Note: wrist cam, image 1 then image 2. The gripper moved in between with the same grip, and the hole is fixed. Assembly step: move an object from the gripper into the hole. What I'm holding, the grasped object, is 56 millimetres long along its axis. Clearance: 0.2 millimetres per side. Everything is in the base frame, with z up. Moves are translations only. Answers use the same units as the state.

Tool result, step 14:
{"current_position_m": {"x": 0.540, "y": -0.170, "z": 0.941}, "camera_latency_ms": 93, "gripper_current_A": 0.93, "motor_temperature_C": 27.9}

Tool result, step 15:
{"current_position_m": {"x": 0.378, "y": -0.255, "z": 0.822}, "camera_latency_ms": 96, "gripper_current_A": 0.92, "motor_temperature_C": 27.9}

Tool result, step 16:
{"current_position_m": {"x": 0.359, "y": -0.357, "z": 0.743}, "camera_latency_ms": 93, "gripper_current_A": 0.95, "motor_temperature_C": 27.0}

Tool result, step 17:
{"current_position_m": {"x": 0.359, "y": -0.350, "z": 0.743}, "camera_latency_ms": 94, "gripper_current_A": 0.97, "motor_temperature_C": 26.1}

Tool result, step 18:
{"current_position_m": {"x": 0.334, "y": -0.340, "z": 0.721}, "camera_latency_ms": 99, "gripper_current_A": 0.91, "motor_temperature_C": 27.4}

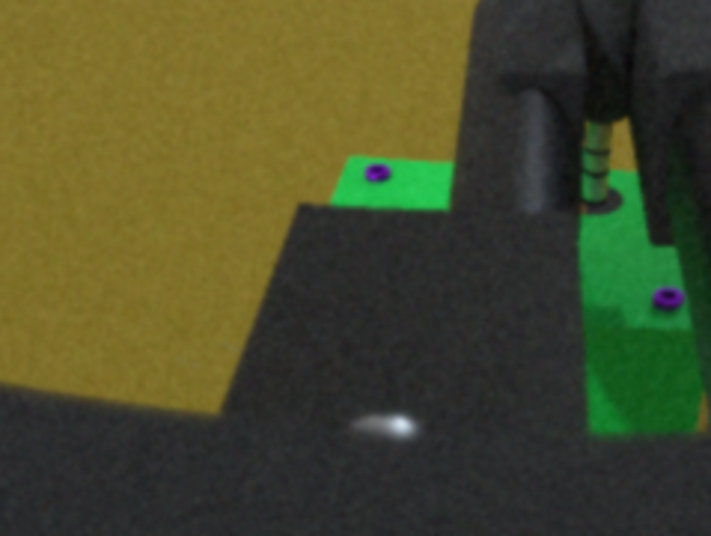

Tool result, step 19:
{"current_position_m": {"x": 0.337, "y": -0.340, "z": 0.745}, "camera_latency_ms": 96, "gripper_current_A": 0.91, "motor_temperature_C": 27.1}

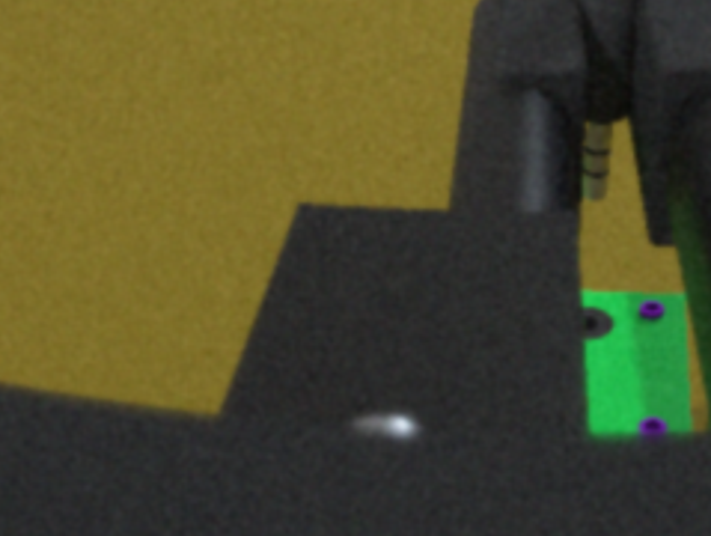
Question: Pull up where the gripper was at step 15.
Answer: {"x": 0.378, "y": -0.255, "z": 0.822}

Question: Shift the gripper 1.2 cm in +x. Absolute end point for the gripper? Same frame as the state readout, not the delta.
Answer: {"x": 0.349, "y": -0.340, "z": 0.745}

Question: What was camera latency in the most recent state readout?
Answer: 96 ms
